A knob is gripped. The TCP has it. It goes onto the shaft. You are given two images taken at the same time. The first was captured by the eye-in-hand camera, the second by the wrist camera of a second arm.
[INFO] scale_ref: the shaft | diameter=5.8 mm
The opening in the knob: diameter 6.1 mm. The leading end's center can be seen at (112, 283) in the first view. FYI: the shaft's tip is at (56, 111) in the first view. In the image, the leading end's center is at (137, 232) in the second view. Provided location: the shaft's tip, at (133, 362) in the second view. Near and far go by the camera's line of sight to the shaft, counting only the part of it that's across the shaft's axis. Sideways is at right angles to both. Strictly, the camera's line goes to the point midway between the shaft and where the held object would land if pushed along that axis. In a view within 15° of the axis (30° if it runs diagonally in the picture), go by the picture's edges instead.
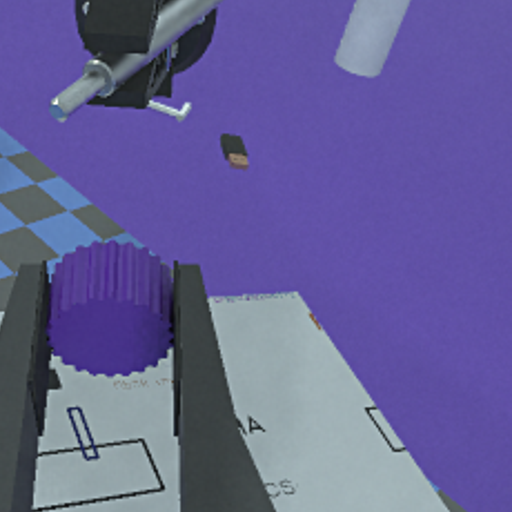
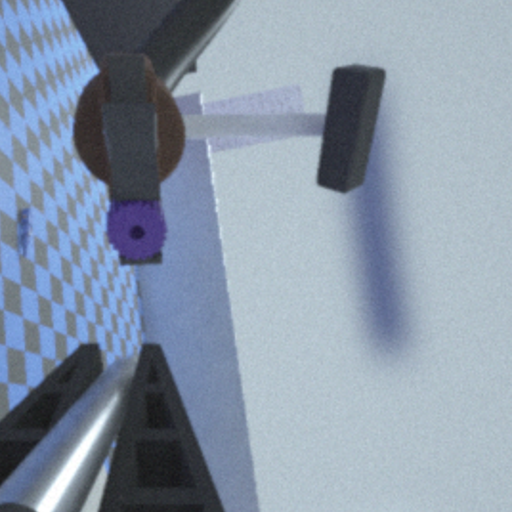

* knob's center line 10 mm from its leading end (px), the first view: (110, 322)
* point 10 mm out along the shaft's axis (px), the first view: (33, 130)
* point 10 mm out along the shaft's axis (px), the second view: (137, 356)
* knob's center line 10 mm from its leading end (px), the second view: (136, 222)
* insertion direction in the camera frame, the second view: [0.05, 0.13, -0.99]
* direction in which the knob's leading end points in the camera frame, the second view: [0.17, 0.58, -0.79]
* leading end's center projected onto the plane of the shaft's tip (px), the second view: (119, 222)
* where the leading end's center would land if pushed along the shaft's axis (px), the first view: (212, 170)

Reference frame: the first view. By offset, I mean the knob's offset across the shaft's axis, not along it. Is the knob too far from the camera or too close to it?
Too close to the camera, by 24.5 mm.

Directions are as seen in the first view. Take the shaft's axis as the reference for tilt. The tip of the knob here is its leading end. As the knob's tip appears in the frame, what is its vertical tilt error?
Tip tilted up

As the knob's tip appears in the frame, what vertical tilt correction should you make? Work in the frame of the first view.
Tip tilted down

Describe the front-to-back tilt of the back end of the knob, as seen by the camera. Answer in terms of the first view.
Leaning toward the camera

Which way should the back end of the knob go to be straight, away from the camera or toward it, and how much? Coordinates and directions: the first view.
Away from the camera, 13 degrees.
